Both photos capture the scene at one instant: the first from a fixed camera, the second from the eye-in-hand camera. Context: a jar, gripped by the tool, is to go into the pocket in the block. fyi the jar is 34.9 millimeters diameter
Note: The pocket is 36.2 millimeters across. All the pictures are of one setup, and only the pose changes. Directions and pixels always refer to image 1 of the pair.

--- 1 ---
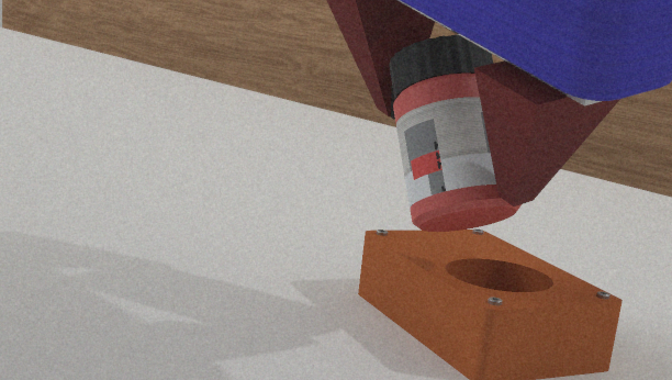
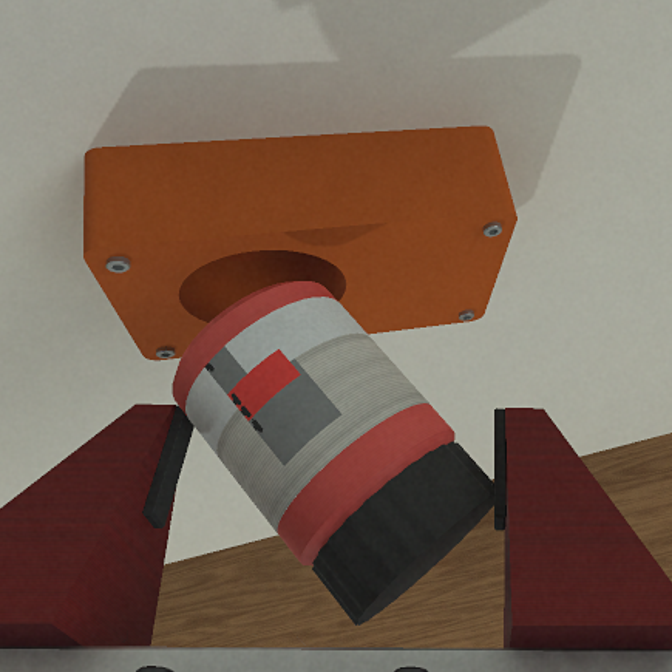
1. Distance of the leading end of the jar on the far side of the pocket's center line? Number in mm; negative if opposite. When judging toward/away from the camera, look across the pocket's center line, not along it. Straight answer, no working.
-12.1

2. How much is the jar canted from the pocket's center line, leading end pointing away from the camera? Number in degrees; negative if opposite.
-24

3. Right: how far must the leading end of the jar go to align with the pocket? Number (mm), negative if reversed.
12.5

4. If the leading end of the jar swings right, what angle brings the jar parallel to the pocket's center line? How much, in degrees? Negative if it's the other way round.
-18

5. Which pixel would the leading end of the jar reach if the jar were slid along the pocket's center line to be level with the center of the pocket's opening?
[459, 279]

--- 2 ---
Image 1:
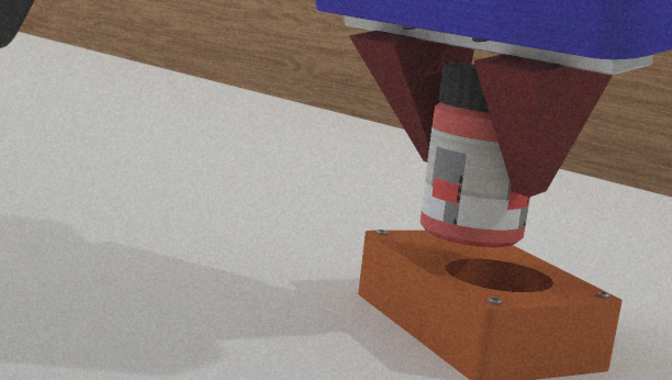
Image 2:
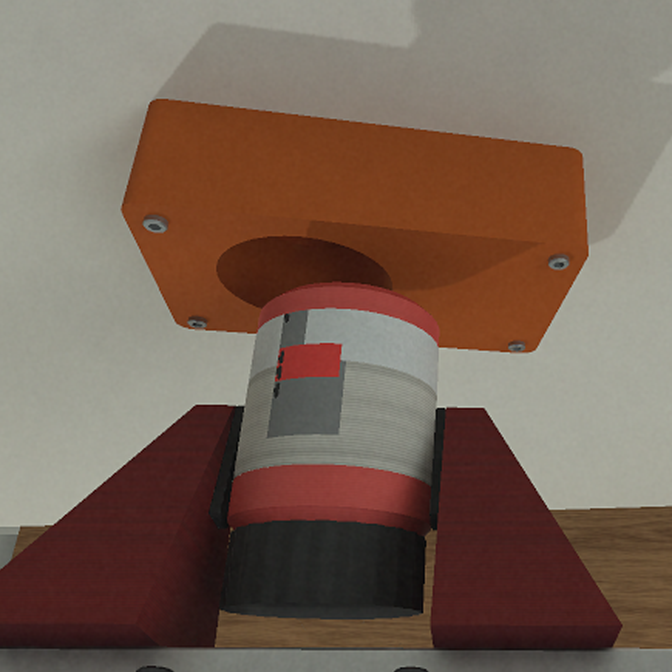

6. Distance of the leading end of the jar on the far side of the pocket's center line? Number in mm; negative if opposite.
4.8

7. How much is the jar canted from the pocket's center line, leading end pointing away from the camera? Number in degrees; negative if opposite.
0

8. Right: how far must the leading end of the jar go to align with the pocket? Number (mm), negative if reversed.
11.2

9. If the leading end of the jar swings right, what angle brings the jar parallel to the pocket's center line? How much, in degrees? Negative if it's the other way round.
0

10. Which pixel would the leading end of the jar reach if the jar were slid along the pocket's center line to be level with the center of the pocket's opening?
[466, 265]

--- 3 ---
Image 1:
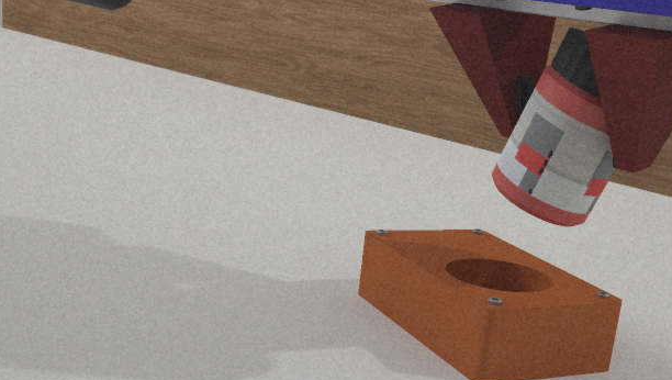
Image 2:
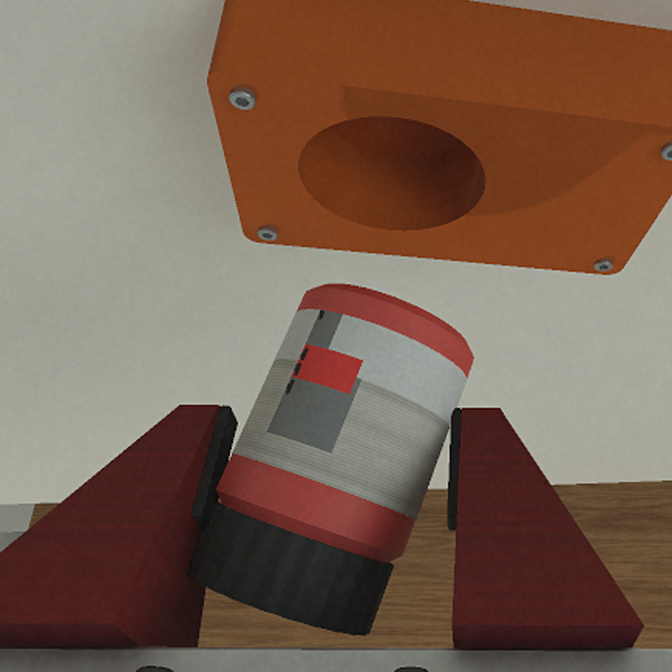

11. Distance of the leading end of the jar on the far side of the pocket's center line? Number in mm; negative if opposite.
8.9

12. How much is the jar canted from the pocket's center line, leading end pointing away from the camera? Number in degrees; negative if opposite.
8

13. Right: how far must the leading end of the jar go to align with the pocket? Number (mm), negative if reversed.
-8.3

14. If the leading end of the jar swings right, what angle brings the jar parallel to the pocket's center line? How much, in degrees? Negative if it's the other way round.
18

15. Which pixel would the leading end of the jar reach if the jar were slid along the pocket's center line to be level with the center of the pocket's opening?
[524, 271]

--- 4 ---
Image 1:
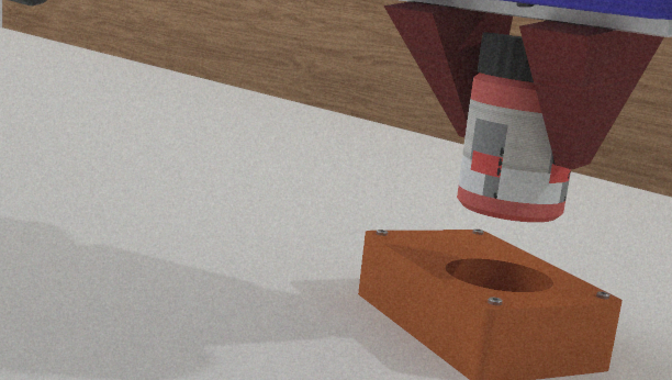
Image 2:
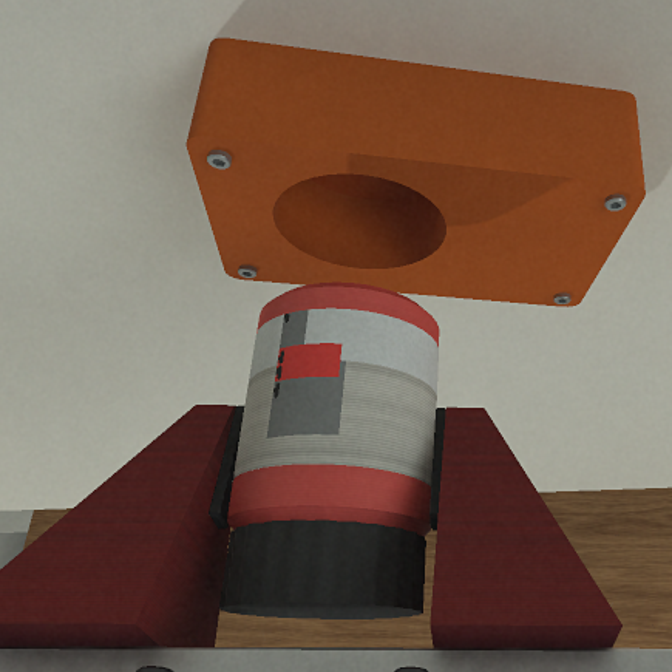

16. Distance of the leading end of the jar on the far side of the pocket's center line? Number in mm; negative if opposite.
0.0

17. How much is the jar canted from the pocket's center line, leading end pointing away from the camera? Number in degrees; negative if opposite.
0

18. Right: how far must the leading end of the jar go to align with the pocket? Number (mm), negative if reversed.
0.0

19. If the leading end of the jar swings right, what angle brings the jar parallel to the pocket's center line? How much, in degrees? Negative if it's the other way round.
0

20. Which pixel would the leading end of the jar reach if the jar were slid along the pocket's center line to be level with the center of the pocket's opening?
[499, 274]

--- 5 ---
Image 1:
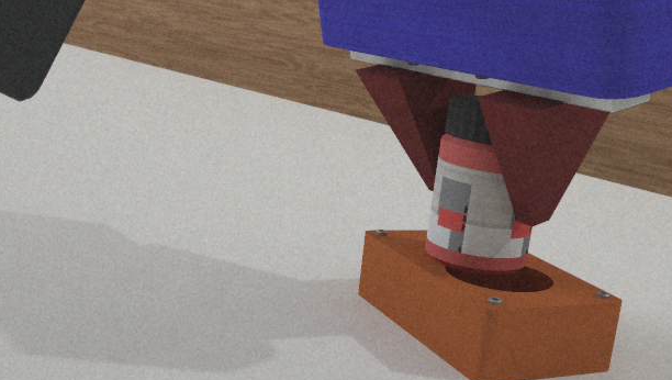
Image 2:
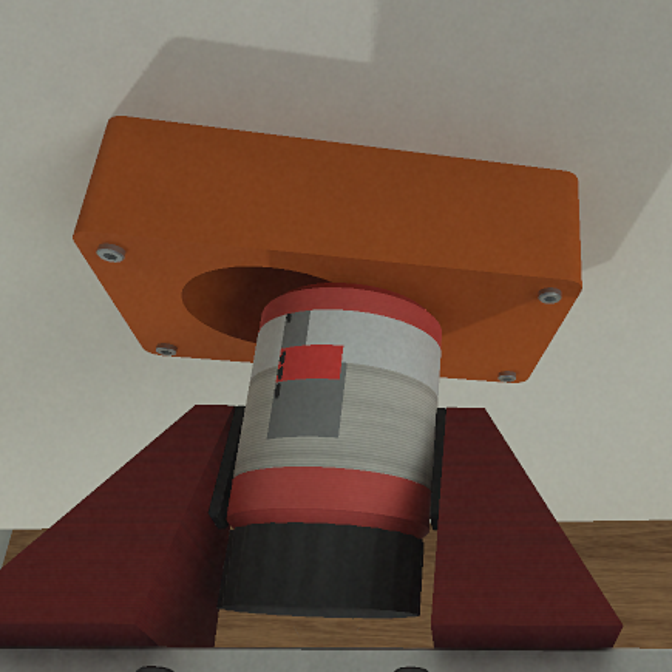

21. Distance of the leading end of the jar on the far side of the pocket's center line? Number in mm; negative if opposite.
11.6

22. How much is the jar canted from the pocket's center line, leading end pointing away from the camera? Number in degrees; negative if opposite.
0

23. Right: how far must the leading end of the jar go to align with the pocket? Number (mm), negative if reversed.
8.9

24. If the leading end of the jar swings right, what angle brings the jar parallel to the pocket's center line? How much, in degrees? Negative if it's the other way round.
1

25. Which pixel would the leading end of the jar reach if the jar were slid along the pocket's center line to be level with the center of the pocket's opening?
[474, 261]

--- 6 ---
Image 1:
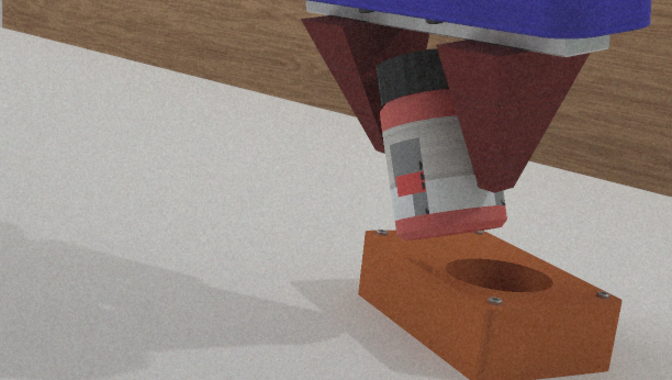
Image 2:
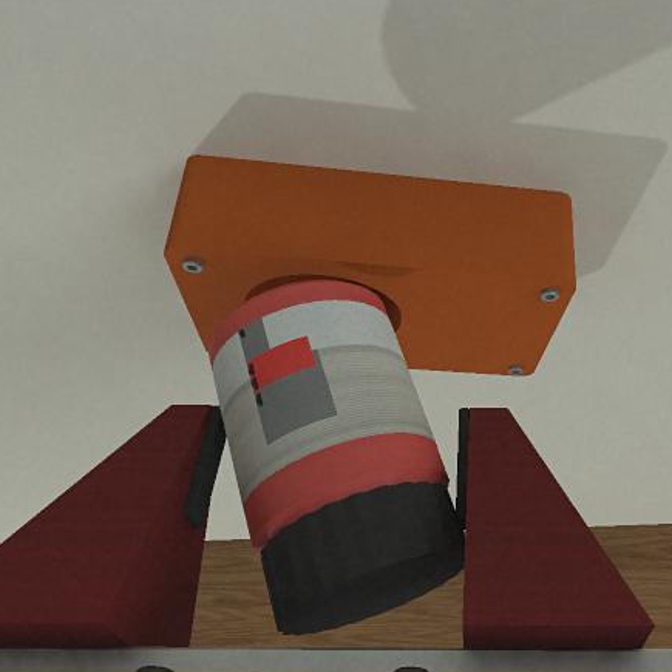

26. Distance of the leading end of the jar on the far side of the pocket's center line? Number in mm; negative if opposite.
-14.4

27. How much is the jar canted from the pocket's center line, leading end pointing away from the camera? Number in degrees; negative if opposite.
-15

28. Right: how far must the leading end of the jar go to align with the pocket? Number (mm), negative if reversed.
16.6

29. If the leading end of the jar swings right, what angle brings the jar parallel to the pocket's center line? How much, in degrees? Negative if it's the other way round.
-16

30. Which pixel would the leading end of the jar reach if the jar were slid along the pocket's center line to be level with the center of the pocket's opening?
[446, 279]
